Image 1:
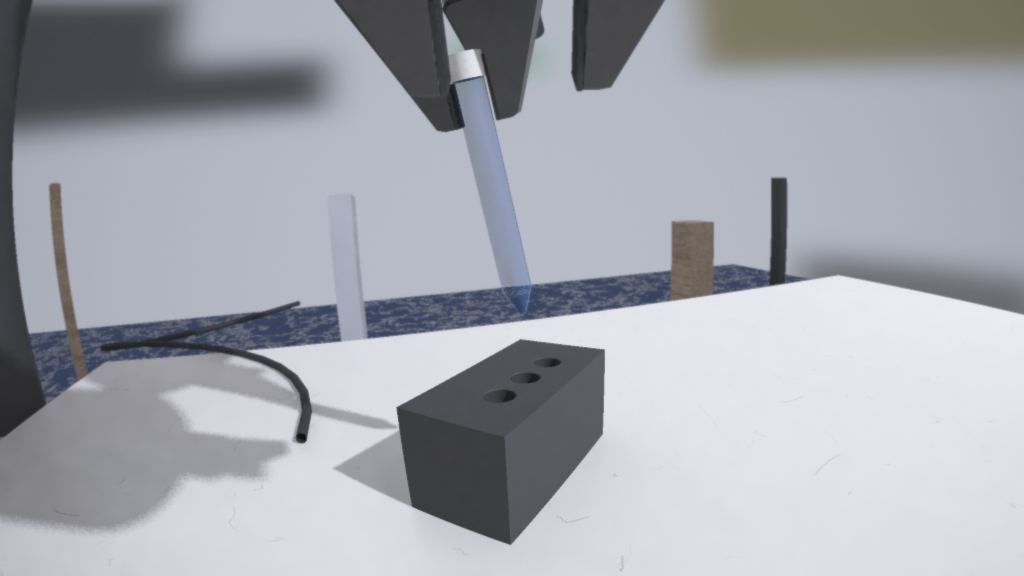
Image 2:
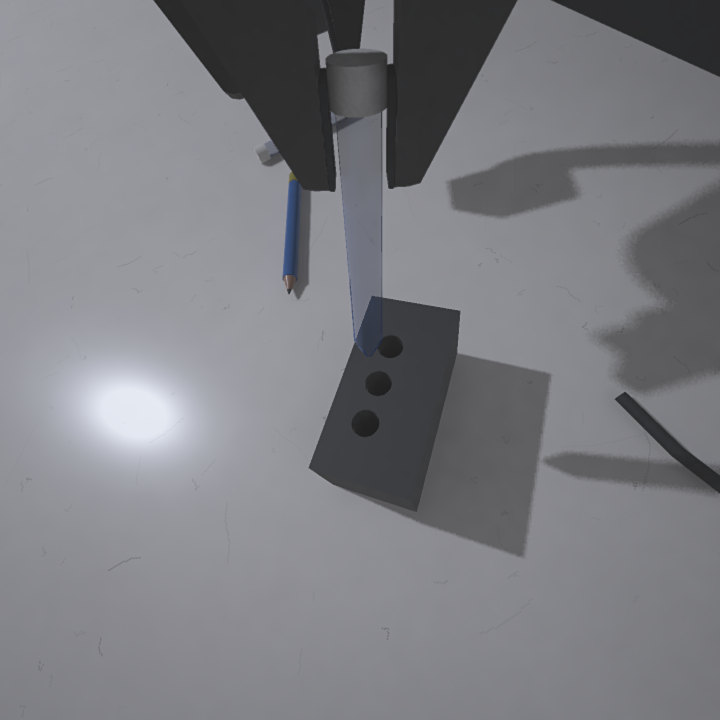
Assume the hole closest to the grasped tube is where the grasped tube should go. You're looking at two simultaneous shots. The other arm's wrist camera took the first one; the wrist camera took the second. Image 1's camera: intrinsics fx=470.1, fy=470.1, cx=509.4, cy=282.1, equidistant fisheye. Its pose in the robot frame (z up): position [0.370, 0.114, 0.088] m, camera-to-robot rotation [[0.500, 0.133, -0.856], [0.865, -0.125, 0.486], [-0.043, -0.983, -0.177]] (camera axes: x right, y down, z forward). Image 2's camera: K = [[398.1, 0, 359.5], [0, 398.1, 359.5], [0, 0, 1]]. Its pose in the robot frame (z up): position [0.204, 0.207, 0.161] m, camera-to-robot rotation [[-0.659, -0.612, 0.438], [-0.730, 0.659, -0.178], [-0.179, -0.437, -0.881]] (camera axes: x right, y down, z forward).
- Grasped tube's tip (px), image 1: [522, 312]
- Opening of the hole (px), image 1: [525, 377]
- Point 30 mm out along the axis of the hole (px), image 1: [521, 280]
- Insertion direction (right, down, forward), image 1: [0.04, 0.98, 0.18]
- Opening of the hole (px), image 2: [378, 383]
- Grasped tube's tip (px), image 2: [368, 354]
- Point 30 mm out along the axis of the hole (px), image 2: [364, 342]
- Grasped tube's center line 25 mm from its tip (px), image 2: [366, 291]
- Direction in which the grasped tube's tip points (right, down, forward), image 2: [0.04, 0.63, 0.77]
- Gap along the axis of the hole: 20.6 mm
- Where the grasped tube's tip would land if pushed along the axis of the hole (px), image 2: [378, 381]
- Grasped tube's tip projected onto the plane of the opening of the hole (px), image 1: [525, 378]

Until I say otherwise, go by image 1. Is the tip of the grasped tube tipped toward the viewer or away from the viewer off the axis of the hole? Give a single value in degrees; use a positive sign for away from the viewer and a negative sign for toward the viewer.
11.5

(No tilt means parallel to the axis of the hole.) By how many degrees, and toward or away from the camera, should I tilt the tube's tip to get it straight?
11.5 degrees, toward the camera.

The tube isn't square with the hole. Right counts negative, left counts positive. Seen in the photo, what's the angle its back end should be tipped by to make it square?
-9.9°

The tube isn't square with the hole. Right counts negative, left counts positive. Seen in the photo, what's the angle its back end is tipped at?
9.9°

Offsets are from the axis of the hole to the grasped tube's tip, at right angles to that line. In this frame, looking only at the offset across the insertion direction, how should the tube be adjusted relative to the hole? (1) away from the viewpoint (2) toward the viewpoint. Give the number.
1
